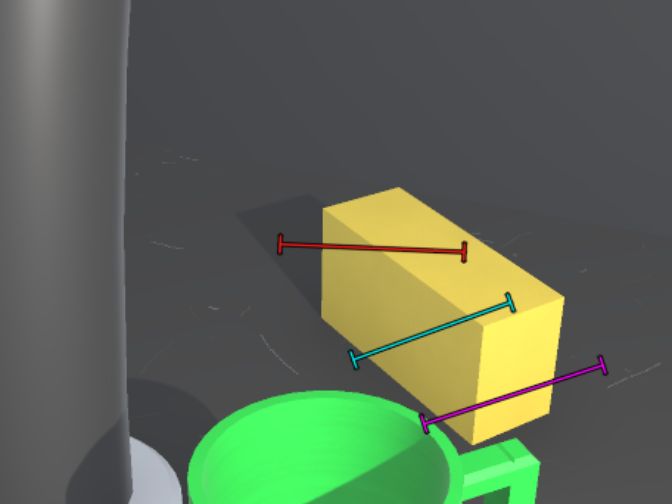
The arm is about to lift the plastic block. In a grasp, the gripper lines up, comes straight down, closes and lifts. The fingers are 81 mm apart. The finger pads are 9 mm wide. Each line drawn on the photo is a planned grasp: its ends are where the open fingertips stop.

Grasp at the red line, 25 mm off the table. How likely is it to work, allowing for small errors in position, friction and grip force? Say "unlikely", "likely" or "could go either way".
unlikely
